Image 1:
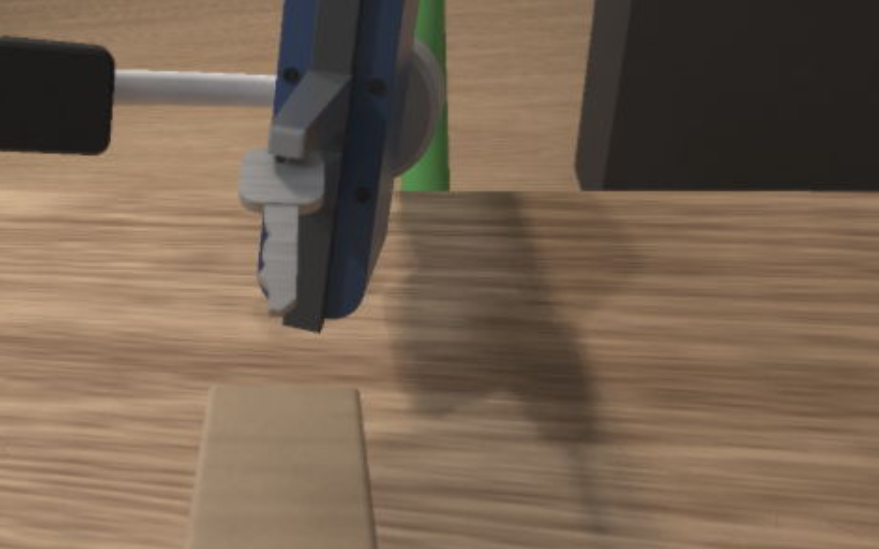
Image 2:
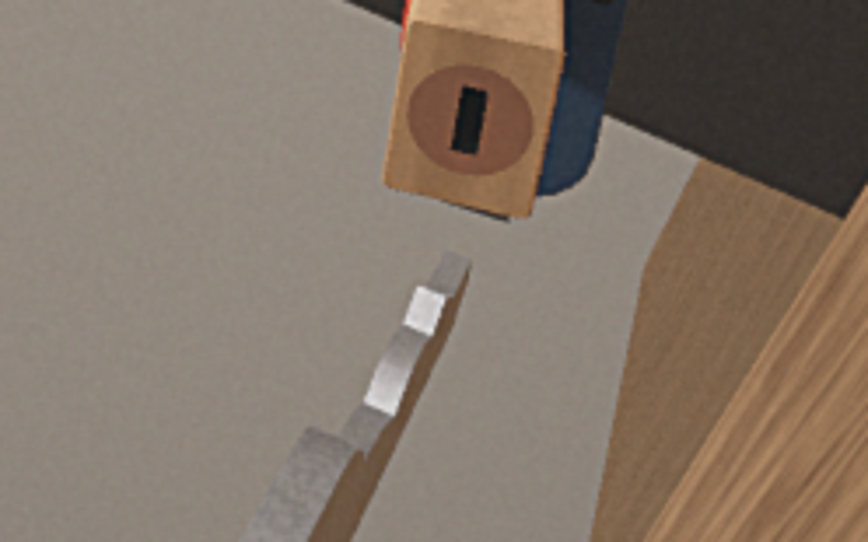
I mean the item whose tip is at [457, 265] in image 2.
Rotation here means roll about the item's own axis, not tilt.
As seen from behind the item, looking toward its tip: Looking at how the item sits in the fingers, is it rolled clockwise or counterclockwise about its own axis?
Clockwise

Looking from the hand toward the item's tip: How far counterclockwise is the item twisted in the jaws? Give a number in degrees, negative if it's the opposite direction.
-5
